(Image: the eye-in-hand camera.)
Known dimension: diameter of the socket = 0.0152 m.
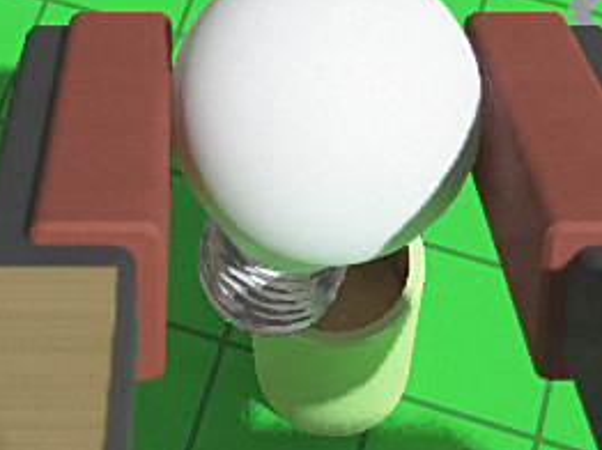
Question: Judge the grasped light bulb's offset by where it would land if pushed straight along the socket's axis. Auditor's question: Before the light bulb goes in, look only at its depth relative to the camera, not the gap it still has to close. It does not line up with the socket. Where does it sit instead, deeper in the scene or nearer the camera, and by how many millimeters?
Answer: Nearer the camera, 4 mm
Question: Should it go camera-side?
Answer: No.
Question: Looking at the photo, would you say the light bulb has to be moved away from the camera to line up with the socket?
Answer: Yes
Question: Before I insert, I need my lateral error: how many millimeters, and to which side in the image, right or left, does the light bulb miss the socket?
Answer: 7 mm, left
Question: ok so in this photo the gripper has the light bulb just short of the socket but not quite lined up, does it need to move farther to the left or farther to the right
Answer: farther to the right
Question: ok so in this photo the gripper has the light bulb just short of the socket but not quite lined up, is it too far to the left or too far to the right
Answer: too far to the left
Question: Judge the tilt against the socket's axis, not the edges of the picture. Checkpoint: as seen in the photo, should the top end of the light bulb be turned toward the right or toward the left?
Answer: left
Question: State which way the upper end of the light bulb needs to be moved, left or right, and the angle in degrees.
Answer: Left, 10.7 degrees
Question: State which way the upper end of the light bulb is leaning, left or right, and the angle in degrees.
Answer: Right, 10.7 degrees
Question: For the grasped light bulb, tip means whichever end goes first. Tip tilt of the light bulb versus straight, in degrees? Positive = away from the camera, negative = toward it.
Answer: -7.0°
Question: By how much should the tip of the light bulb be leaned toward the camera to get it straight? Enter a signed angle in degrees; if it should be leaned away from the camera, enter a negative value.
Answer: -7.0°
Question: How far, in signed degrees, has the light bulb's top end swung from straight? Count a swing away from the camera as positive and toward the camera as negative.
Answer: +7.0°
